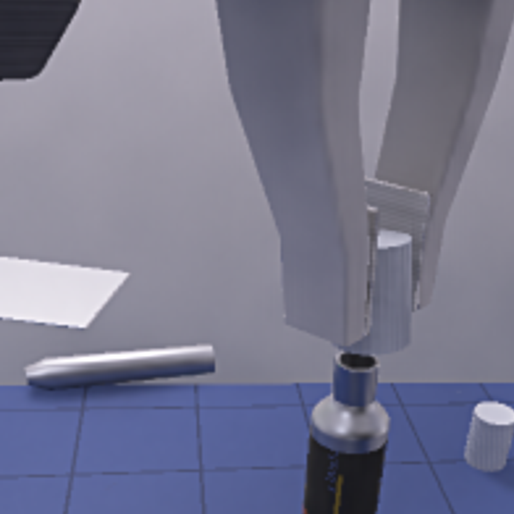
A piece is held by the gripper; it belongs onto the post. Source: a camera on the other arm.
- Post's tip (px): (357, 360)
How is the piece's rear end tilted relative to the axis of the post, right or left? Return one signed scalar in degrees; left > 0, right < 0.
7
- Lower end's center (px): (371, 340)
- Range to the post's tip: 16.9 cm
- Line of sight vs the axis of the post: 63 degrees
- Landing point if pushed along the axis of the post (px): (368, 359)
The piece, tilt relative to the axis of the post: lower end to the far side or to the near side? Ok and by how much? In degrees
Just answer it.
Near side, 6 degrees
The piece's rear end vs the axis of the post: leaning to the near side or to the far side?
Far side
